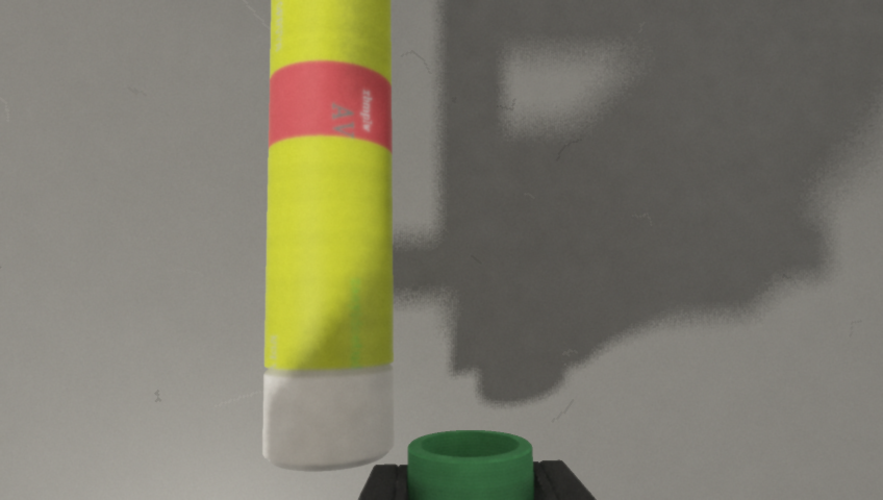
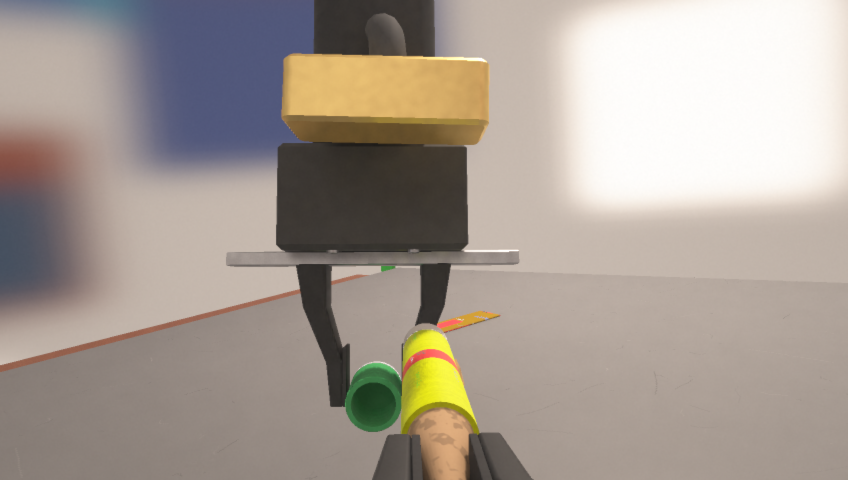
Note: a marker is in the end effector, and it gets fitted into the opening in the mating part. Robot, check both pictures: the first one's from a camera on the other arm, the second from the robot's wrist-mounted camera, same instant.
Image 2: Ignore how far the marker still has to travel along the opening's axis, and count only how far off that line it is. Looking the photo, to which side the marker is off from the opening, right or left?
Right

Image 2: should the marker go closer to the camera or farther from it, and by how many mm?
farther from the camera, 26.8 mm

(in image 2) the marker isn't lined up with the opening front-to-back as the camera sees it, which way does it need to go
back, away from the camera
